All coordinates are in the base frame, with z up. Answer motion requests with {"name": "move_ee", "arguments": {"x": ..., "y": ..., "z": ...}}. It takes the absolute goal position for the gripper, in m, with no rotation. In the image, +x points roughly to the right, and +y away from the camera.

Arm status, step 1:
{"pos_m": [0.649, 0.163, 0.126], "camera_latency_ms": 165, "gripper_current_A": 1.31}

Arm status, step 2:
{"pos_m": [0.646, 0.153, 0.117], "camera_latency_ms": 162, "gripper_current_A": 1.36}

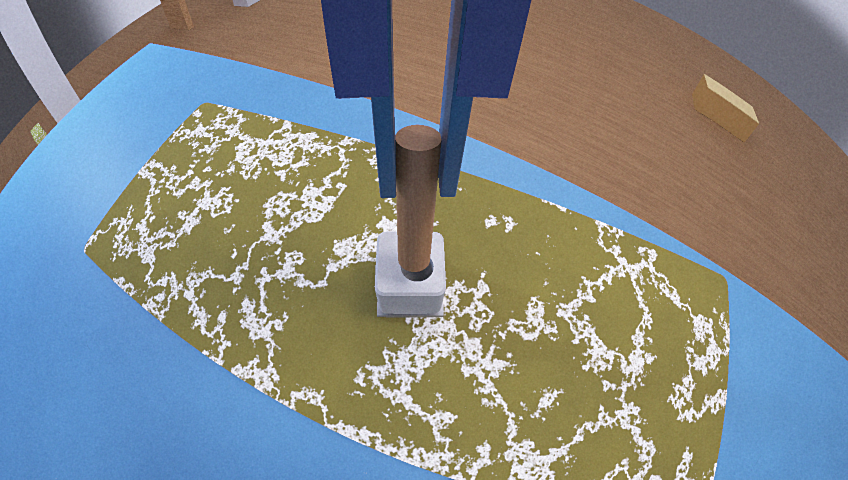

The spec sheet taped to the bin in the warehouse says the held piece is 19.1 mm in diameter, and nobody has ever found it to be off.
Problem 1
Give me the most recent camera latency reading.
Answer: 162 ms
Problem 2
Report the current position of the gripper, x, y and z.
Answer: [0.646, 0.153, 0.117]
